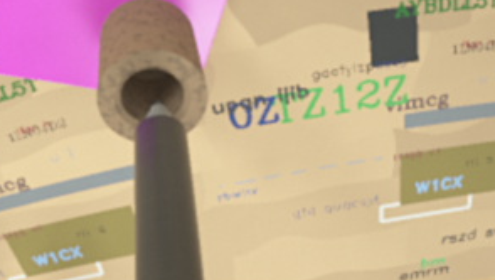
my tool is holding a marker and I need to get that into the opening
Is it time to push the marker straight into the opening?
Yes. It's lined up and straight, so slide it straight in.
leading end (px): (157, 102)
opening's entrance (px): (152, 99)
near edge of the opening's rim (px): (149, 71)
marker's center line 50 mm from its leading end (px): (164, 199)
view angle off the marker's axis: 31°
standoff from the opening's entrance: 0 mm
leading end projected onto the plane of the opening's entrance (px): (157, 102)
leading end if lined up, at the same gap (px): (152, 99)
